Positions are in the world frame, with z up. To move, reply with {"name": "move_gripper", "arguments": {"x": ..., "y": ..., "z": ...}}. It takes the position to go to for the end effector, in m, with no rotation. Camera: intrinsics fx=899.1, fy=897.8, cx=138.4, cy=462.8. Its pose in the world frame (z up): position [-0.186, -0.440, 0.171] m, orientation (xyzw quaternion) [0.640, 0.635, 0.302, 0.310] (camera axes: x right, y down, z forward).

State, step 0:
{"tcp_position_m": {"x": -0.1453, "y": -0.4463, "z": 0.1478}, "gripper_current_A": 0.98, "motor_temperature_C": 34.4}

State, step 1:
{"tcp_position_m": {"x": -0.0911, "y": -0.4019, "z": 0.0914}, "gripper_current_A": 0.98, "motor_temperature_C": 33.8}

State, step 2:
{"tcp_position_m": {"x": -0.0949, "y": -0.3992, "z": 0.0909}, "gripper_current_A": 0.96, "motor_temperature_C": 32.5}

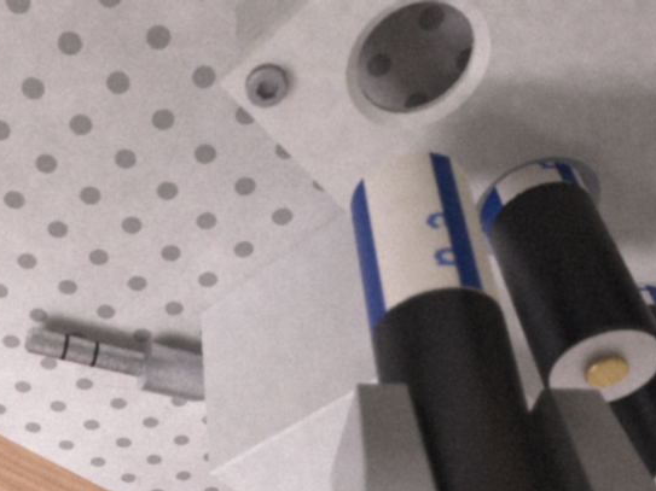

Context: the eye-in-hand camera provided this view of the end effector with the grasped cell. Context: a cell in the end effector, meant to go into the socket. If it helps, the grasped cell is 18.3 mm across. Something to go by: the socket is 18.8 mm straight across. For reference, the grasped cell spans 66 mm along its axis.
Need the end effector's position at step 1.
{"x": -0.0911, "y": -0.4019, "z": 0.0914}
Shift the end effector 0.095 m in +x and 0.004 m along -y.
{"name": "move_gripper", "arguments": {"x": 0.0001, "y": -0.4032, "z": 0.0909}}
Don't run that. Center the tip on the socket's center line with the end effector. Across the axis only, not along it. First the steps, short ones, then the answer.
Now at {"x": -0.0949, "y": -0.3992, "z": 0.0909}
Move by {"x": -0.0126, "y": 0.0019, "z": 0.0000}
x: -0.0949 - 0.0126 = -0.1075
y: -0.3992 + 0.0019 = -0.3973
z: 0.0909 + 0.0000 = 0.0909
=> {"name": "move_gripper", "arguments": {"x": -0.1075, "y": -0.3973, "z": 0.0909}}
